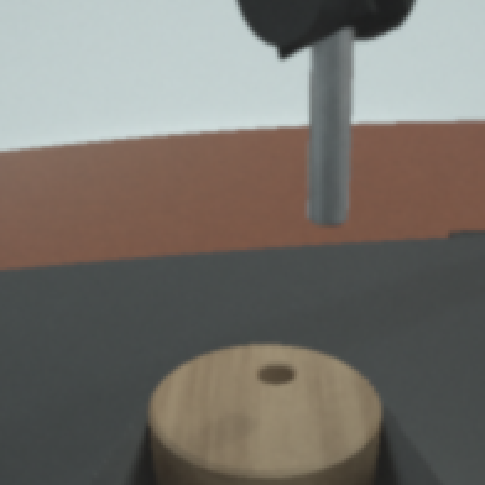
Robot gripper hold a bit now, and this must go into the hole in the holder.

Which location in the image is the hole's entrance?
(276,372)
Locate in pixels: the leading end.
(327,221)
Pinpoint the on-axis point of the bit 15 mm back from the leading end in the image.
(330,120)
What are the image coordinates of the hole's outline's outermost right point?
(295,373)
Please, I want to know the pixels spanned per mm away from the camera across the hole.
3.2
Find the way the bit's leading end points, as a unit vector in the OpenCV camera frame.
[0.00, 0.88, 0.48]
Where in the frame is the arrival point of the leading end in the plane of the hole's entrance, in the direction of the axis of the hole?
(321,381)
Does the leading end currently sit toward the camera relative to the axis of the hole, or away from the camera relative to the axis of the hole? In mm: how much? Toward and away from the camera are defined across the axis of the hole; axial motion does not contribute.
toward, 2.4 mm
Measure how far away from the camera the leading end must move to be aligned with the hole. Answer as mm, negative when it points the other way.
2.4
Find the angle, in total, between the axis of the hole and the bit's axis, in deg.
0°
